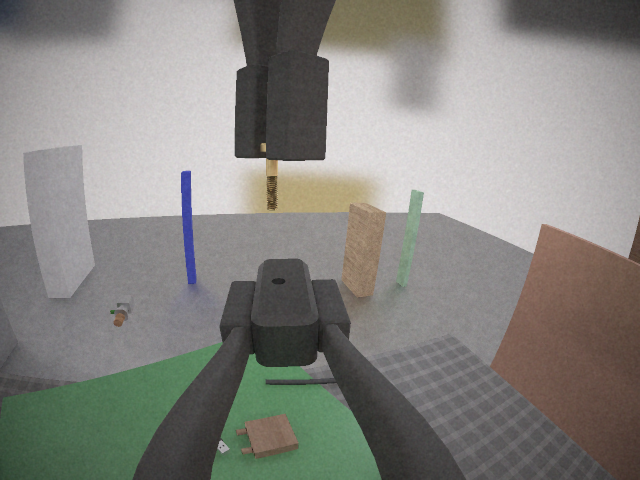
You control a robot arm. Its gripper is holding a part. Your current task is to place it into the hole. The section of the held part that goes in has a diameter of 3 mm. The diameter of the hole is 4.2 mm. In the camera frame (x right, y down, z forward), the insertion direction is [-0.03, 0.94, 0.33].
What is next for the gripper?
Shift the part 1.2 mm right and 7.1 mm to the far side. Then guide it straight in.
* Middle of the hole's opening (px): [278, 281]
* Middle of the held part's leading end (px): [272, 209]
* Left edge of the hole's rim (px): [271, 281]
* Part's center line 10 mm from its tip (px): [272, 169]
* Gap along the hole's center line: 24.0 mm
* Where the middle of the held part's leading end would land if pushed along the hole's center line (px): [274, 293]
